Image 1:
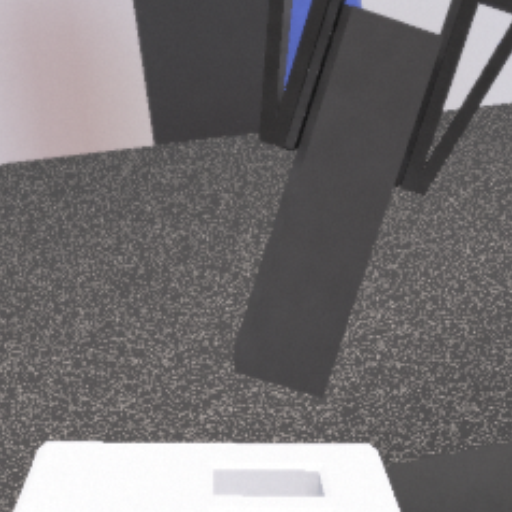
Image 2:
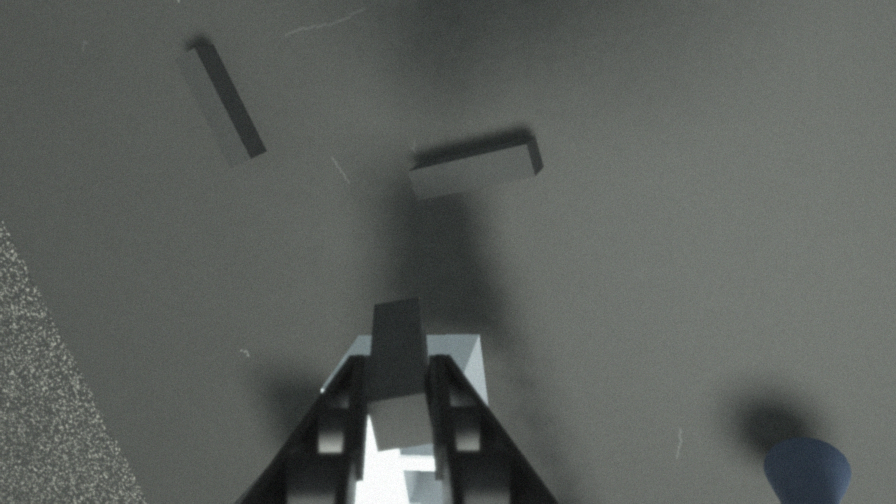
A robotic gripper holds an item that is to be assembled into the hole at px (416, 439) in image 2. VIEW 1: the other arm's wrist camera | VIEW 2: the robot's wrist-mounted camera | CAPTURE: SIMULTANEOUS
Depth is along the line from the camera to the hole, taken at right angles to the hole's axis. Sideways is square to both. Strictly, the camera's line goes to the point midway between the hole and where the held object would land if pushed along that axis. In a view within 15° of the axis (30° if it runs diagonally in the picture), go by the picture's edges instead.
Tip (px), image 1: (276, 374)
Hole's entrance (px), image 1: (267, 478)
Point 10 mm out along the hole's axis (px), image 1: (269, 385)
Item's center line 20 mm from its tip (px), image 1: (326, 222)
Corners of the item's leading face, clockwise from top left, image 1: (232, 352), (314, 377), (322, 398), (236, 372)
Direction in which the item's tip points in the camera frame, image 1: [-0.31, 0.92, 0.23]
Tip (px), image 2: (400, 320)
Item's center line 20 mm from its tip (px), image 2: (400, 359)
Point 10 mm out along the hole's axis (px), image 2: (405, 462)
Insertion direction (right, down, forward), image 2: [0.23, -0.37, 0.90]
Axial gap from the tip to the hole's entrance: 2.8 mm
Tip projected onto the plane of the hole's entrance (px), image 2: (403, 315)
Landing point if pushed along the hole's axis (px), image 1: (276, 396)
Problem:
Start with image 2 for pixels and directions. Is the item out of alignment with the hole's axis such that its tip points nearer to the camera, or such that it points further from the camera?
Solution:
Further
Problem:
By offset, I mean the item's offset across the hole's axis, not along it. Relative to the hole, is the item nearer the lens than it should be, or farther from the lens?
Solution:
Nearer
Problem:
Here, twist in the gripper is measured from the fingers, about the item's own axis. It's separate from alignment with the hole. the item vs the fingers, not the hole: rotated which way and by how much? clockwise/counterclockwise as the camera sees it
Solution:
counterclockwise, 10°
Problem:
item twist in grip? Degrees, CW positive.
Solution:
-10°
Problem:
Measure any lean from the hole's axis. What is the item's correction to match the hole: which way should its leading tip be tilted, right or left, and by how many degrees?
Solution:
Right, 14 degrees
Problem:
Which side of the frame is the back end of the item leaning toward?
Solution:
Right
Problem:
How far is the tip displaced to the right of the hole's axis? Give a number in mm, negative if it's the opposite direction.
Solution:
-17.6
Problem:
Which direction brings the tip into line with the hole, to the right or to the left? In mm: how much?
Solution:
Right, 17.6 mm
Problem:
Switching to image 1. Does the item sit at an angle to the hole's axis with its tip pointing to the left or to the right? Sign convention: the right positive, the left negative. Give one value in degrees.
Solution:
-17
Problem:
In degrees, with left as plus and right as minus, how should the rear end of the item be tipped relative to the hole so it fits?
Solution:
+17°
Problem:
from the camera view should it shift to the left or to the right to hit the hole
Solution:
to the left
